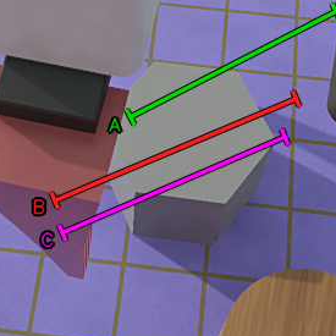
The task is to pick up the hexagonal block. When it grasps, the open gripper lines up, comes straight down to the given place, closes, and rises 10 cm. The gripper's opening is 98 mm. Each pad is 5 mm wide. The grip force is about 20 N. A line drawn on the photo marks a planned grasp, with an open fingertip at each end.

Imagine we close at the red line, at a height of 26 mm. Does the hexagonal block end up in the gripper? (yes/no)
yes
